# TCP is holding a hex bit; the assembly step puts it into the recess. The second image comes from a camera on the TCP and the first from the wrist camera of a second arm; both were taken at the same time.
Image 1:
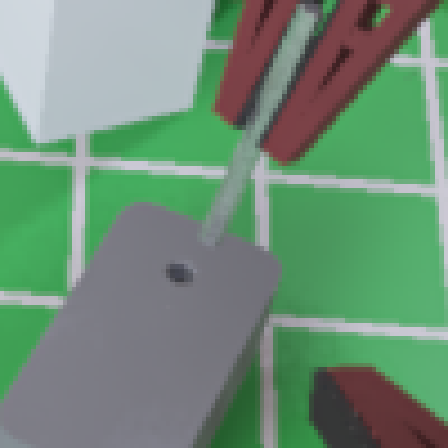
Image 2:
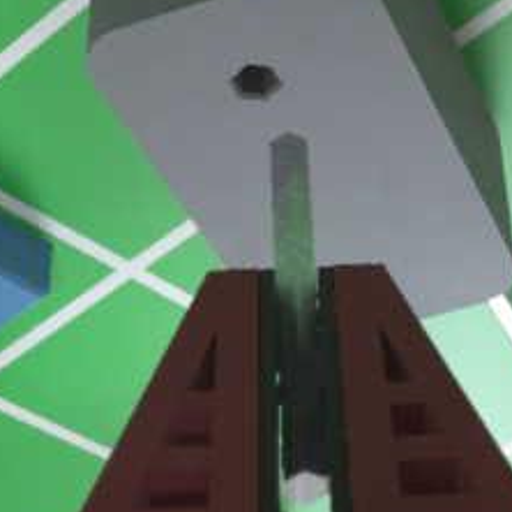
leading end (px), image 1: (209, 240)
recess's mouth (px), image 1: (180, 272)
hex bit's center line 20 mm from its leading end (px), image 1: (256, 134)
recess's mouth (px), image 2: (255, 82)
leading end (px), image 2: (289, 148)
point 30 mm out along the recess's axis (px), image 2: (262, 360)
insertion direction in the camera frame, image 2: [-0.08, -0.77, 0.63]
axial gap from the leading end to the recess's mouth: 9.0 mm
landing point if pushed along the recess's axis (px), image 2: (285, 71)
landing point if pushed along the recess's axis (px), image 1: (199, 278)
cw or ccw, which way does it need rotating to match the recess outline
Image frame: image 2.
ccw
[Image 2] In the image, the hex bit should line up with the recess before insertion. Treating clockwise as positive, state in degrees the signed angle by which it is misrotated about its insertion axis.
+19°
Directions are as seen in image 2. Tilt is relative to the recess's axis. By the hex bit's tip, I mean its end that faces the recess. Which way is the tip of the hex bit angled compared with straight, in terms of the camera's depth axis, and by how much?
Away from the camera, 14°
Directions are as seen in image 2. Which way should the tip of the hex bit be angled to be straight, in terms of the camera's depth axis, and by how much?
Toward the camera, 14°
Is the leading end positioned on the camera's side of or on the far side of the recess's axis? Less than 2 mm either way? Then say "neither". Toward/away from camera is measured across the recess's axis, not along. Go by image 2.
neither
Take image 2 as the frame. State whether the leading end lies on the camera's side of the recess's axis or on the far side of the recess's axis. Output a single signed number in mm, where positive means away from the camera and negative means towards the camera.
-1.3
